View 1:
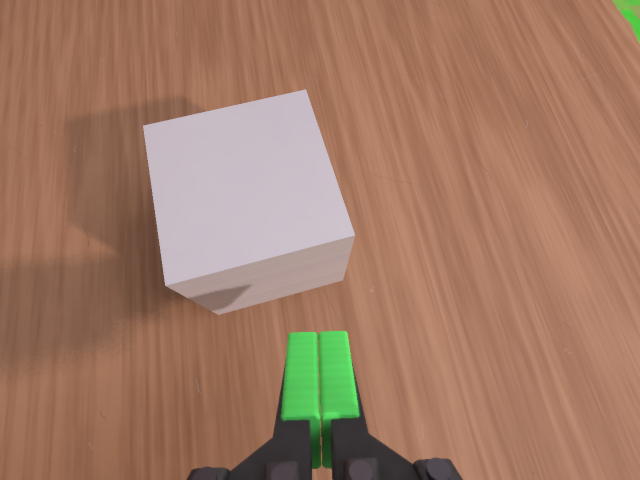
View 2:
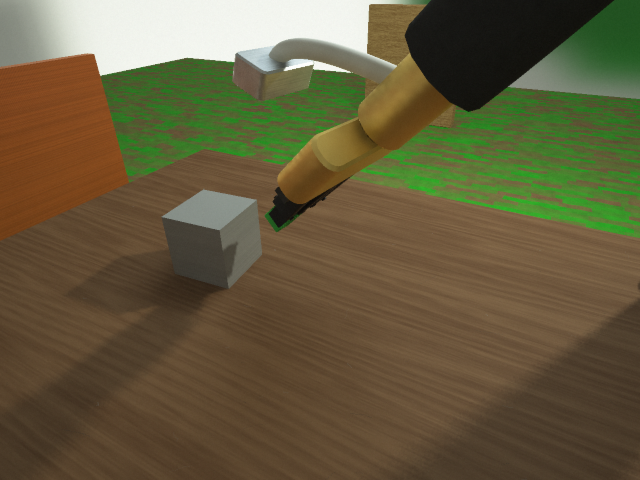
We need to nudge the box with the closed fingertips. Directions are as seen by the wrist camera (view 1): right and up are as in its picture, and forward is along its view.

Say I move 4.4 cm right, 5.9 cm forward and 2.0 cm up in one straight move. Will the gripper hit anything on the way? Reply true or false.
false

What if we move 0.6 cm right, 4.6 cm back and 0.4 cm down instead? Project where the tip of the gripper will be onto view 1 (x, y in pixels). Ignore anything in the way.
(348, 450)
